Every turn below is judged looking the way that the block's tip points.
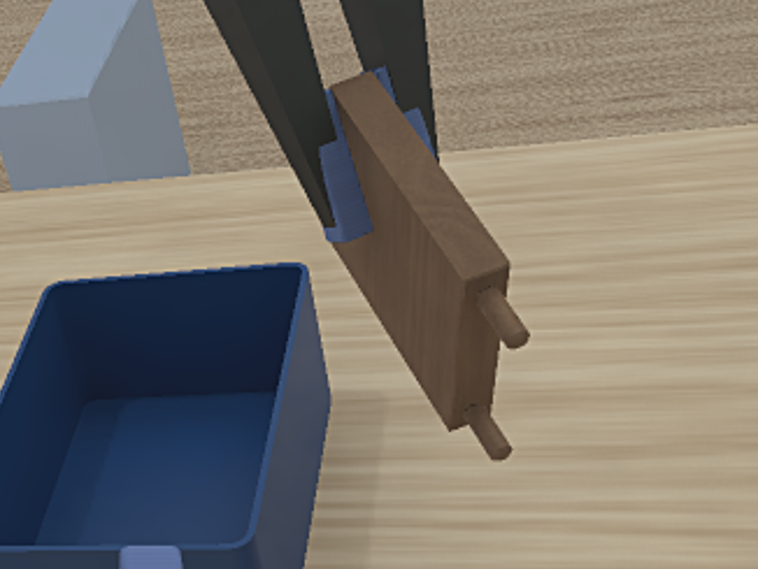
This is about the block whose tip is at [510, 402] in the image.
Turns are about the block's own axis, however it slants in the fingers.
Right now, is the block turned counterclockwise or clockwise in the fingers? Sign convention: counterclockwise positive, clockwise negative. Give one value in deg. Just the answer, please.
-6
